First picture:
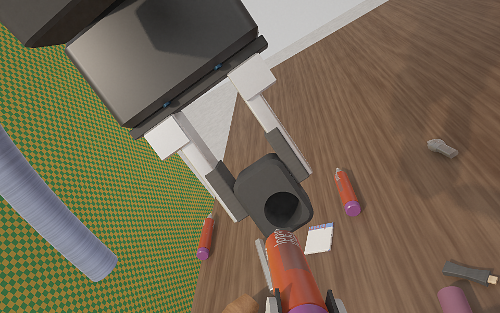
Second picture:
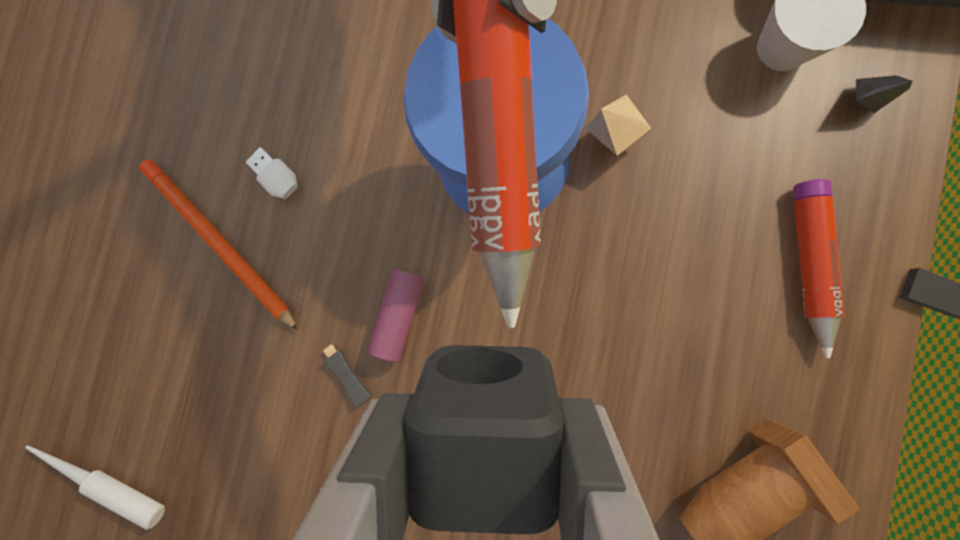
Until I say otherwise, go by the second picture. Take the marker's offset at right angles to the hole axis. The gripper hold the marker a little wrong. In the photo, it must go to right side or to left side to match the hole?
Left side
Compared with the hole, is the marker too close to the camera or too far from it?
Too far
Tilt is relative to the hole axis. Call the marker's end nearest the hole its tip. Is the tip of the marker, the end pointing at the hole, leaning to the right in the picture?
Yes
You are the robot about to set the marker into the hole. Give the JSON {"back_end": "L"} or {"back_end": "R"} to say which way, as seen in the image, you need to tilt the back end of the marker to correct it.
{"back_end": "R"}
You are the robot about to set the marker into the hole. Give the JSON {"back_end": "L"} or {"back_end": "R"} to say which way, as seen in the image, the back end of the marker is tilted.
{"back_end": "L"}
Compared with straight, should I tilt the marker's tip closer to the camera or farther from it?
Farther from the camera.
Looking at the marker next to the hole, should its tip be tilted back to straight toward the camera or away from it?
Its tip should be tilted back away from the camera.
